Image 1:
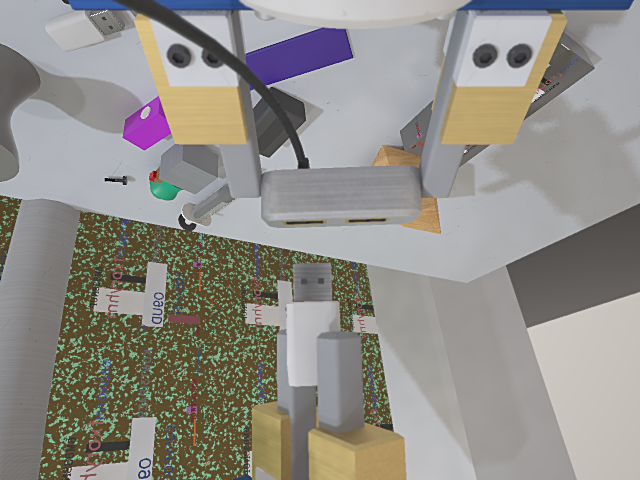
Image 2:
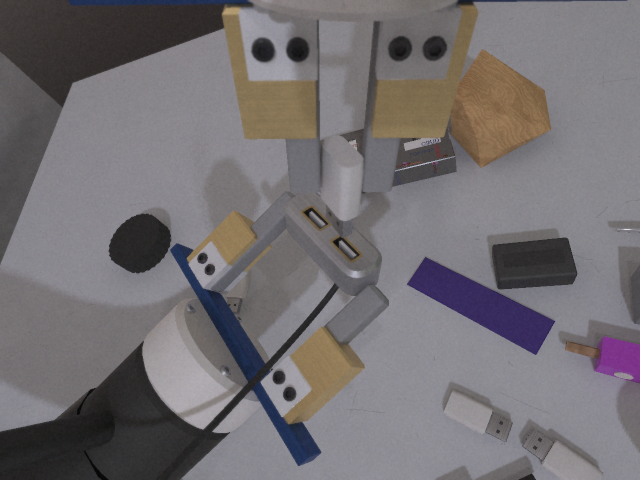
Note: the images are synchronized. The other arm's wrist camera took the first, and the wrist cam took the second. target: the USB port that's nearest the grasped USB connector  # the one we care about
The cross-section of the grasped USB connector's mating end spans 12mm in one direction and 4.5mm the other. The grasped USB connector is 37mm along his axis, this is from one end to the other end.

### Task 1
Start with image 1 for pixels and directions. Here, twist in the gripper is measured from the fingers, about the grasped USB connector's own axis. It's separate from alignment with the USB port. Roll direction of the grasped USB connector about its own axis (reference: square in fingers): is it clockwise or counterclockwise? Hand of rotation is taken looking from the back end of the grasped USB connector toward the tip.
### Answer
counterclockwise
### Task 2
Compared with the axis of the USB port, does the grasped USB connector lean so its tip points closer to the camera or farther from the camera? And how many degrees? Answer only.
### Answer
0.0°
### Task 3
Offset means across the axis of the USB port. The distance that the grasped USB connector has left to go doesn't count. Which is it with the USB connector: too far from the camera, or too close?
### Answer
Too close to the camera, 3 mm.
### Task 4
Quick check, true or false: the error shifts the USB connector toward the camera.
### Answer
True
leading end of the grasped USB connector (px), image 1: [311, 263]
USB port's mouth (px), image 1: [304, 222]
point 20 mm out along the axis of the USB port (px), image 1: [305, 282]
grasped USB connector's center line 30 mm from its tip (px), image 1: [314, 360]
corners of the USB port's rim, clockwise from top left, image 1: [285, 221], [323, 220], [323, 223], [287, 224]
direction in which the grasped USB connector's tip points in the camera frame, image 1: [-0.03, -0.99, 0.15]
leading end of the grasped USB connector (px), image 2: [338, 225]
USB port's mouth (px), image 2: [346, 248]
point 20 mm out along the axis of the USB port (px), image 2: [348, 216]
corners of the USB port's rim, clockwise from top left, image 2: [332, 241], [341, 236], [360, 254], [351, 260]
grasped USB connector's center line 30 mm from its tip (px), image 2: [341, 167]
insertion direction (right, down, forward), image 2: [0.01, 0.61, 0.79]
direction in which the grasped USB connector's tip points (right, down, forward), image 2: [0.01, 0.61, 0.79]
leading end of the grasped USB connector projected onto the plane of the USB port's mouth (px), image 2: [337, 247]
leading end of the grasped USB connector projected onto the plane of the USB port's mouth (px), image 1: [310, 220]
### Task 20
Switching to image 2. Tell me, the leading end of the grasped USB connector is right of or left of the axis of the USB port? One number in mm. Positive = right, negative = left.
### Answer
-3
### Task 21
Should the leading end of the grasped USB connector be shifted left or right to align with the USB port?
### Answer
right
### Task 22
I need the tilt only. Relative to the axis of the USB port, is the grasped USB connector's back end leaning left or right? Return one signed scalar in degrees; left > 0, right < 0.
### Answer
0.0
